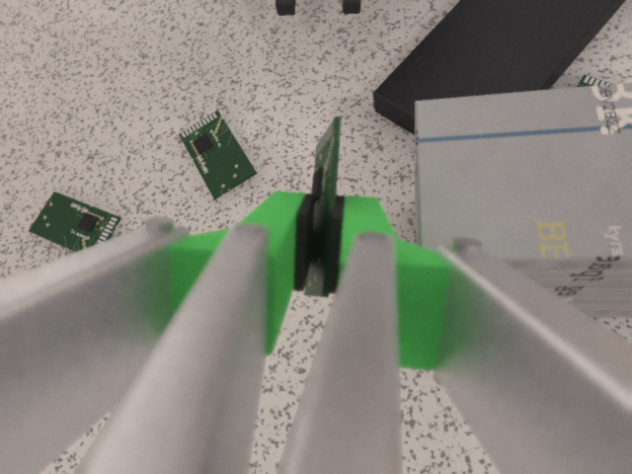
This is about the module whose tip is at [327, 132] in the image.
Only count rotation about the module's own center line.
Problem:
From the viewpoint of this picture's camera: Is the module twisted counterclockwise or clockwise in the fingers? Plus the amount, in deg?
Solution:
clockwise, 15°
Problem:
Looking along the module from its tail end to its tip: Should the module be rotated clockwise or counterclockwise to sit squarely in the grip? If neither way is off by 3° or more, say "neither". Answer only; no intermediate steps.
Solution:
counterclockwise
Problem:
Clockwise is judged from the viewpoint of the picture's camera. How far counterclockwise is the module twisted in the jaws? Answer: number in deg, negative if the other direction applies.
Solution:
-15
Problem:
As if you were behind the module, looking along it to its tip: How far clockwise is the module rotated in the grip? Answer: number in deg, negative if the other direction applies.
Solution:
15
